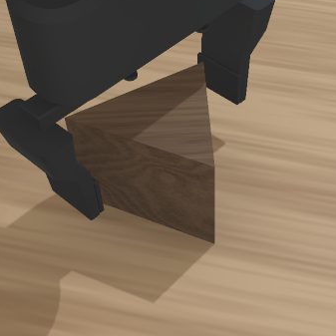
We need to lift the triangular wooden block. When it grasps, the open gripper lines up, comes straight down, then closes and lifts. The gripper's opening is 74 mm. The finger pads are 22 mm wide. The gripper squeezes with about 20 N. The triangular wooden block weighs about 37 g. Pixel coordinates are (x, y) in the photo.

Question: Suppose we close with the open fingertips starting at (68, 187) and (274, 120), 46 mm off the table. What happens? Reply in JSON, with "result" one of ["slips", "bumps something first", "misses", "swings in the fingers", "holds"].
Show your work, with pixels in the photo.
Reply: Way in: clear.
Between the pads: nothing. They close 2 mm short of it.
Answer: {"result": "misses"}
